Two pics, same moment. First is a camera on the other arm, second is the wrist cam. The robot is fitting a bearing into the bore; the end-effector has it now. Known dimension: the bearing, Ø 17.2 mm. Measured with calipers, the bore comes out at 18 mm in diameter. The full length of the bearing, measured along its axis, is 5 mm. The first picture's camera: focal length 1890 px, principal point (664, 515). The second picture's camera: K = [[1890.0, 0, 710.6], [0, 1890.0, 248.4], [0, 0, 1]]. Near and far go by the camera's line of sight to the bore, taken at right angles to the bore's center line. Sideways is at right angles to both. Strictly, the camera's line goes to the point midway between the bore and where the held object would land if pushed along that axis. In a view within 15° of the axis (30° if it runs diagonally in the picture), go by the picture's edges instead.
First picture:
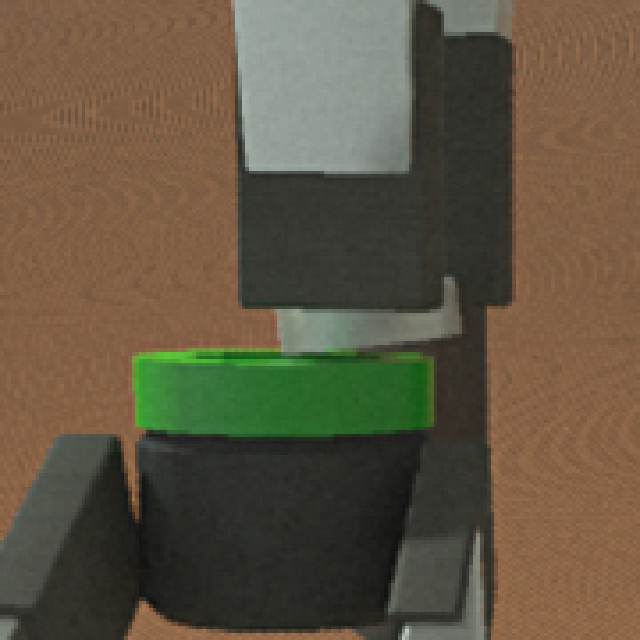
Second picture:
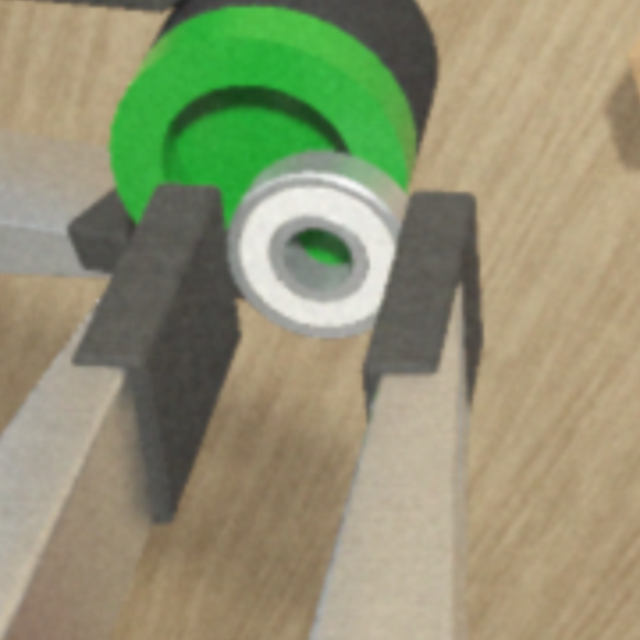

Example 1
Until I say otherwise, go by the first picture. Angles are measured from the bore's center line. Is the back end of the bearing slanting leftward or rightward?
It slants leftward.
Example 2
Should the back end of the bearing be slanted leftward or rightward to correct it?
It should be slanted rightward.
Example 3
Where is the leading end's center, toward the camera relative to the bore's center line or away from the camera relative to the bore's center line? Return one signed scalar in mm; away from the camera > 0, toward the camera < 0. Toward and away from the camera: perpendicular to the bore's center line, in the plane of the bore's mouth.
4
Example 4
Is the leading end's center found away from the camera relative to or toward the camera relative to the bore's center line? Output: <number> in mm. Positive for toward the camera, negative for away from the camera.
-4
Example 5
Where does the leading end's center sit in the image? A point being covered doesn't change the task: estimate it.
(372, 342)
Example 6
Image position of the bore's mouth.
(286, 356)
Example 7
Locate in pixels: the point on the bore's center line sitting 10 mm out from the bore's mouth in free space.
(284, 248)
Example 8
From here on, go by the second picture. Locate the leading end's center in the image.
(330, 234)
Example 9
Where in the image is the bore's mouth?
(258, 169)
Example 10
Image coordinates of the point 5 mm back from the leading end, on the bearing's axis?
(318, 258)
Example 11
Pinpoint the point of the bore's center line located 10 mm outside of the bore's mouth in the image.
(234, 228)
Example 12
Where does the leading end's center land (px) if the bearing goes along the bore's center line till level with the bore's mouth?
(333, 227)
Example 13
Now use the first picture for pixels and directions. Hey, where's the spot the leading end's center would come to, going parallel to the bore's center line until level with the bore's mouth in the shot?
(372, 355)
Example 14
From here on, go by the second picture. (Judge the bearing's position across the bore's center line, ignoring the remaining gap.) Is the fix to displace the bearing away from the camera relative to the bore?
No
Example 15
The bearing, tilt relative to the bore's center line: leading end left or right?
right
